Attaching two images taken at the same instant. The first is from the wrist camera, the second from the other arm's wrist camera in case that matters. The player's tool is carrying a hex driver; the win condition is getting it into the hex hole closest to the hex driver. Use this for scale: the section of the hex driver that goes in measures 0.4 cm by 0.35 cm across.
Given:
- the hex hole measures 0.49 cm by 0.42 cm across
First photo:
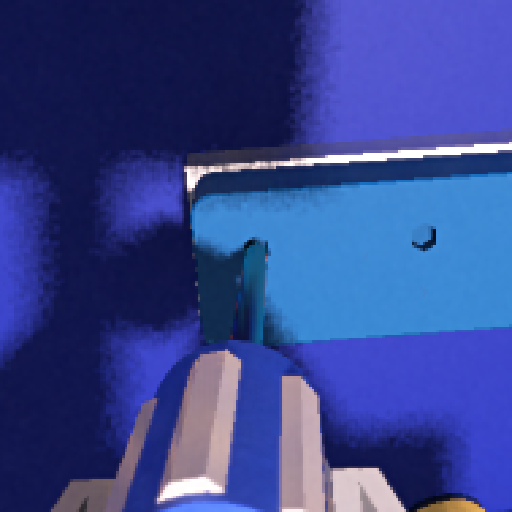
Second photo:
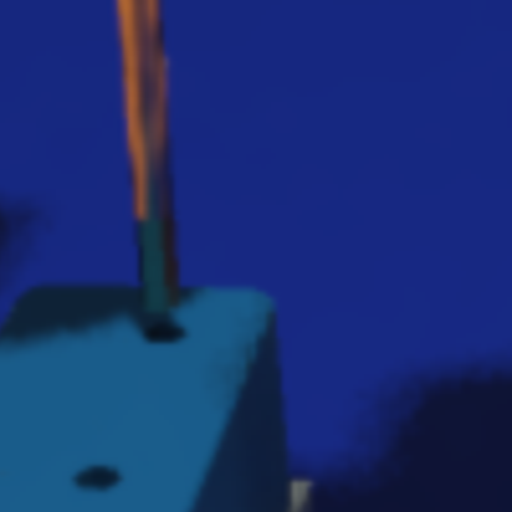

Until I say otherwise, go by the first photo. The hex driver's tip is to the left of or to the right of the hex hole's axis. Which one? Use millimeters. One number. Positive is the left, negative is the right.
0.0
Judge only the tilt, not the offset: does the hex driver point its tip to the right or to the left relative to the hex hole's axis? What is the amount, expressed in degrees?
Right, 3°
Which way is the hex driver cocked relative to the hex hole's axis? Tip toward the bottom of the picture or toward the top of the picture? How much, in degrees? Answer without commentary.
Down, 1°
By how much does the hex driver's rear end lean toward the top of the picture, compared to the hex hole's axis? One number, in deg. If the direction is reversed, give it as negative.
1
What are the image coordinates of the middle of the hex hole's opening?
(256, 249)
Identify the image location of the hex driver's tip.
(256, 254)
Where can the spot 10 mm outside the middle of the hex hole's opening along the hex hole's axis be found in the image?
(258, 263)
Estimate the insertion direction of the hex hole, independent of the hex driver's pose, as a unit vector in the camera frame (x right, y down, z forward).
[-0.04, -0.42, 0.91]
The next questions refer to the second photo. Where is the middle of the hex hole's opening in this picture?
(164, 333)
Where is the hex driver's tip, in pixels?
(161, 306)
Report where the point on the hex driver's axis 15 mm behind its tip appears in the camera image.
(151, 162)
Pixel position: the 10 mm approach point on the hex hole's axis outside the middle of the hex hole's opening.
(154, 241)
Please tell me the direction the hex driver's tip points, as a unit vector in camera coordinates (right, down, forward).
[-0.02, 0.83, 0.56]
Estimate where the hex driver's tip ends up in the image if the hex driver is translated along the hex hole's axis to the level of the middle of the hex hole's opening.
(164, 333)
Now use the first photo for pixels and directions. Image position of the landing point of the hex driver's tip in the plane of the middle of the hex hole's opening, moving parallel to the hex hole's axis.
(256, 250)
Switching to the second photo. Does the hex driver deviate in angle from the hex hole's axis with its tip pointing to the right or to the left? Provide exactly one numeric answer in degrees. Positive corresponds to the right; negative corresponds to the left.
-2
